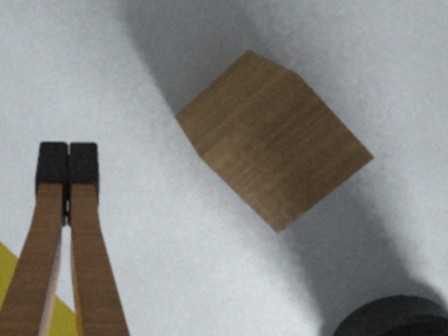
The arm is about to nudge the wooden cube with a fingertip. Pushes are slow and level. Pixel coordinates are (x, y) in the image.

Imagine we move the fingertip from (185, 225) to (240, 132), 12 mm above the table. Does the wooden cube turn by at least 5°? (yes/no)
no
